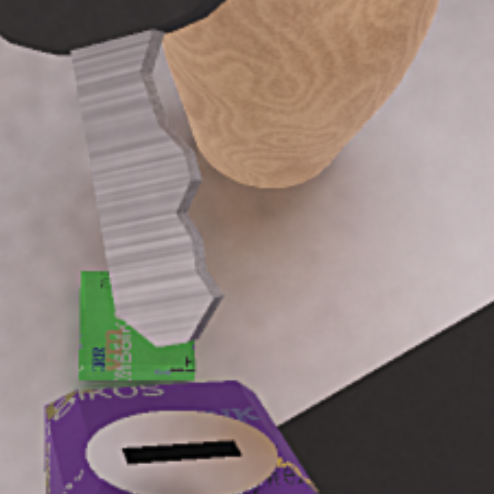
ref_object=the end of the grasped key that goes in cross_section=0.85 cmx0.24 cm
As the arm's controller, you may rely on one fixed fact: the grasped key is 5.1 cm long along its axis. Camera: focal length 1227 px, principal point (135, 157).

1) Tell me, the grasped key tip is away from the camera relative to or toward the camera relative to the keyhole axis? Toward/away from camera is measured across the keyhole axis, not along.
away

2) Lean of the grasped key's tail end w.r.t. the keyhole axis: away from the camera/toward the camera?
away

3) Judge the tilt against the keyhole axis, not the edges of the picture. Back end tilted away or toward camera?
away

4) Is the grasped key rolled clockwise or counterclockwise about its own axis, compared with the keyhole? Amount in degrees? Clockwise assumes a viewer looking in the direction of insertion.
clockwise, 32 deg

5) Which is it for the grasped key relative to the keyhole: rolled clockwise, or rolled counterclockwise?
clockwise

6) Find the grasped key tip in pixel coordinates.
(178, 342)

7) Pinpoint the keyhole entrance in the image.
(181, 452)

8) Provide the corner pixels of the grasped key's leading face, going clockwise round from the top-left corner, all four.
(157, 347), (168, 343), (198, 338), (187, 342)

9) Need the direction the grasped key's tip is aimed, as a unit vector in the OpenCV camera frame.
[0.17, 0.98, -0.10]

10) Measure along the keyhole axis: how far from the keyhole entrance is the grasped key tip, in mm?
7 mm

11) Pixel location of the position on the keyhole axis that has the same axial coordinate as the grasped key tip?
(183, 366)

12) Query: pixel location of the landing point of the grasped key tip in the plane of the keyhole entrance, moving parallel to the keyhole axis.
(176, 426)
